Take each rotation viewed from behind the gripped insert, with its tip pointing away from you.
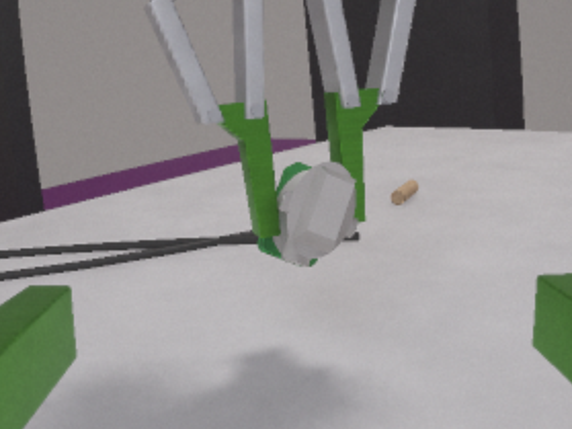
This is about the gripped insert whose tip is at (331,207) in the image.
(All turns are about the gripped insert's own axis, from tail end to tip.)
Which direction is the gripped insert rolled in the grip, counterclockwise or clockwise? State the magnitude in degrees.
29° counterclockwise

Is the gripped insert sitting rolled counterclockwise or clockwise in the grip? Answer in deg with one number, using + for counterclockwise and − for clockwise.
29
